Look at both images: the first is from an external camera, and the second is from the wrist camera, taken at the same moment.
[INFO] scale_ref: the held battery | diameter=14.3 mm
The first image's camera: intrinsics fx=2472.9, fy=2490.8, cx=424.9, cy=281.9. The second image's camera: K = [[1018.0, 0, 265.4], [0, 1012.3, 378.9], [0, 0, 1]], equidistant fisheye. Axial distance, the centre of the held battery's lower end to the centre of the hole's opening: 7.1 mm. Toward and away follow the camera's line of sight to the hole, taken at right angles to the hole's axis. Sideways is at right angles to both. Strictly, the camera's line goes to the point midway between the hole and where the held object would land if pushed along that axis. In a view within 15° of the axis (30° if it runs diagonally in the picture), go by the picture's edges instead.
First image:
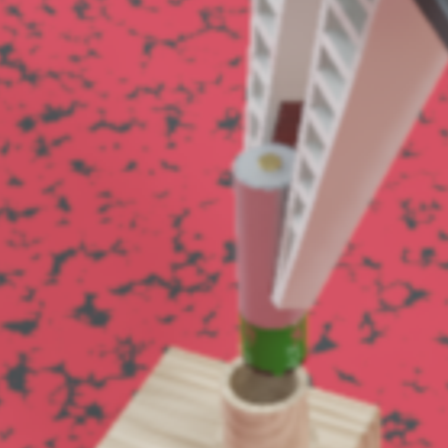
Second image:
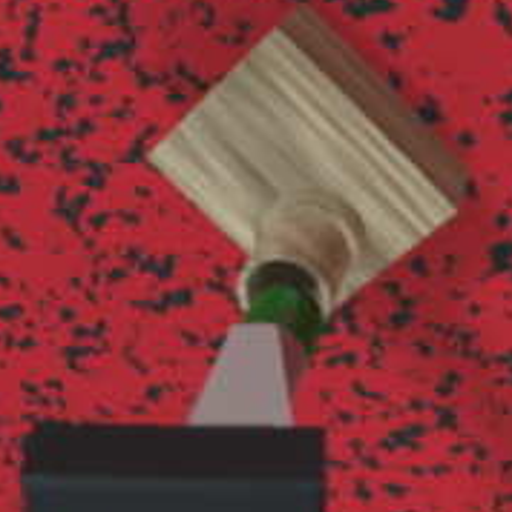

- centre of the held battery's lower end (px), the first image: (274,354)
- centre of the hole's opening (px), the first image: (263,381)
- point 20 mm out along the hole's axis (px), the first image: (261,310)
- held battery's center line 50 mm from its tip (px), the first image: (269,165)
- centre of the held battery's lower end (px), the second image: (286,317)
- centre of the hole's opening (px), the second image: (283,295)
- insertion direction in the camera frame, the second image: [0.27, -0.55, 0.79]
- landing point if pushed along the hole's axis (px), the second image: (296,298)
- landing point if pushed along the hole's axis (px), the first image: (275,379)
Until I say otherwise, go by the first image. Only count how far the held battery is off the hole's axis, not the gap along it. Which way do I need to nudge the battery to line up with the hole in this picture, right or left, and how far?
Left, 2 mm
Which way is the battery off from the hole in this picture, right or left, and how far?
Right, 2 mm
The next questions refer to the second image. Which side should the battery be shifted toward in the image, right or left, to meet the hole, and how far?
Left, 2 mm
